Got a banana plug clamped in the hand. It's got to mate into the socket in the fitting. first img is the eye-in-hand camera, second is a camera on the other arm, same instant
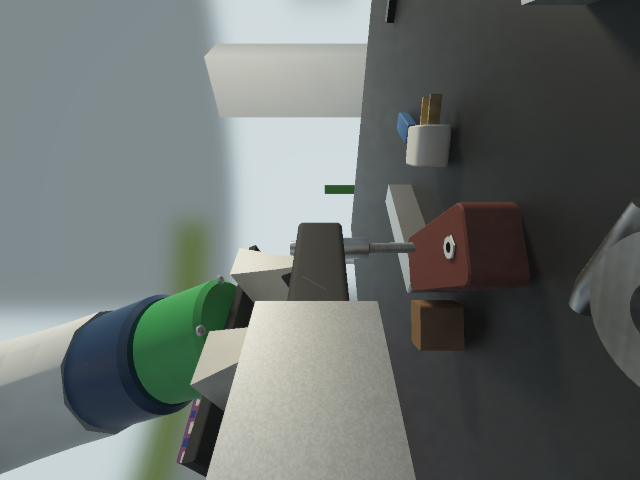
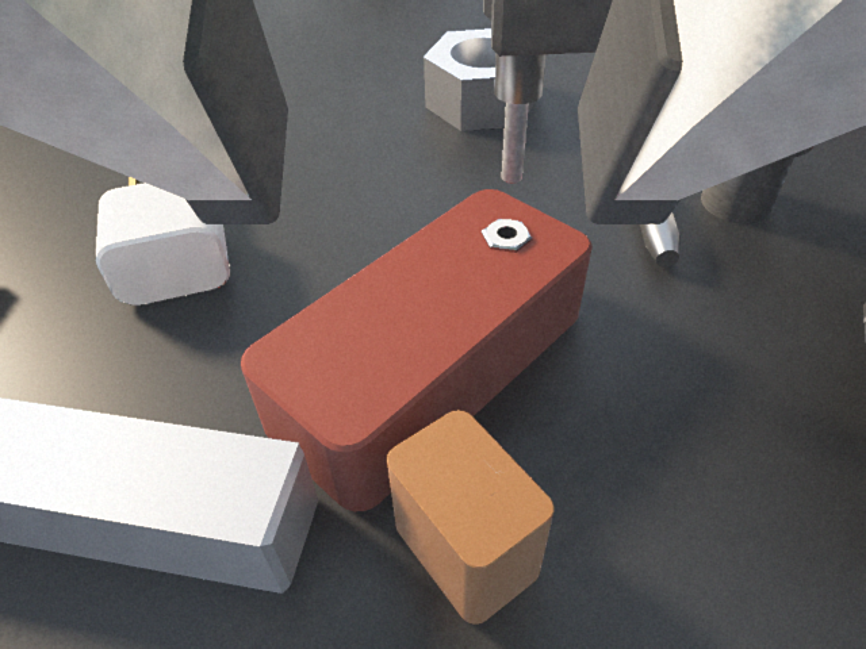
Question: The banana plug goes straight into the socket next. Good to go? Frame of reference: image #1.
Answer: Yes. It's lined up and straight, so push it straight in.
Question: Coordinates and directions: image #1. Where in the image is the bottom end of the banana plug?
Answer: [414, 247]
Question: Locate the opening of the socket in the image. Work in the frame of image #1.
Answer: [448, 247]
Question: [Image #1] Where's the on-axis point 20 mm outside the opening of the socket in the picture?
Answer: [396, 247]
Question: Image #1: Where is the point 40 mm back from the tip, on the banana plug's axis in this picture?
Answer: [310, 248]
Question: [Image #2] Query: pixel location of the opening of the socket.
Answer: [507, 232]
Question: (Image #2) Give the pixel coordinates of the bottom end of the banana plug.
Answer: [511, 179]
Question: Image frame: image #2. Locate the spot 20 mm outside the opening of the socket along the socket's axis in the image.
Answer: [513, 148]
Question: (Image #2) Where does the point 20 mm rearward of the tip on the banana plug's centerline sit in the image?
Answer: [519, 81]
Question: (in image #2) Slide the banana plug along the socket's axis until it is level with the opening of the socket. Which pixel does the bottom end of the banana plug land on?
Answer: [507, 232]
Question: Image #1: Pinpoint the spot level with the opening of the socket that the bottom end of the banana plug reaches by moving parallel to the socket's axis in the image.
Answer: [448, 247]
